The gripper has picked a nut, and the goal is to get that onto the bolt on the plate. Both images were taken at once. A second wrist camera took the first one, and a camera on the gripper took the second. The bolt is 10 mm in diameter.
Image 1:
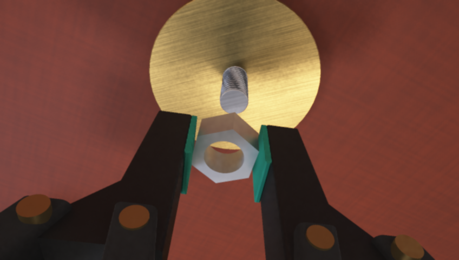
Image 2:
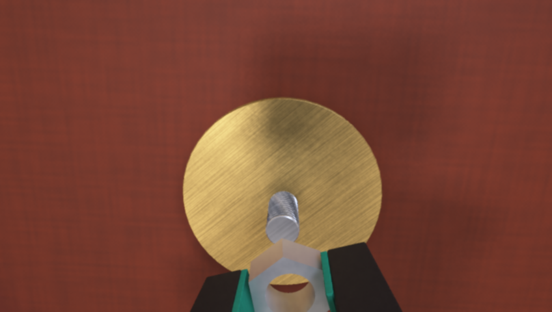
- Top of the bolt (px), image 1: [234, 102]
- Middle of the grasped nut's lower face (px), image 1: [226, 138]
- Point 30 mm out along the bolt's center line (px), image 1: [231, 159]
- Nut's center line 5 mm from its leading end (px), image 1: [225, 149]
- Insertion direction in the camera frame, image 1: [0.03, -0.56, 0.83]
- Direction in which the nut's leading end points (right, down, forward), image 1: [0.07, -0.55, 0.83]
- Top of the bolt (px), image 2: [282, 231]
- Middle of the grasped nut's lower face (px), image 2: [288, 273]
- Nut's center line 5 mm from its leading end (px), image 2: [289, 286]
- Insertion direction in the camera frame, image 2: [0.03, -0.27, 0.96]
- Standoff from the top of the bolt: 22 mm
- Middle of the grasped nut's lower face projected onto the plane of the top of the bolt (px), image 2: [288, 230]
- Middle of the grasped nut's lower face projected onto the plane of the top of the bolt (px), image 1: [229, 101]
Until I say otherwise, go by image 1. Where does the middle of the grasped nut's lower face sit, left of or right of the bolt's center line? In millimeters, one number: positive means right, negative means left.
-2
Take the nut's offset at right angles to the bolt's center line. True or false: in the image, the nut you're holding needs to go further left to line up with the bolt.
False
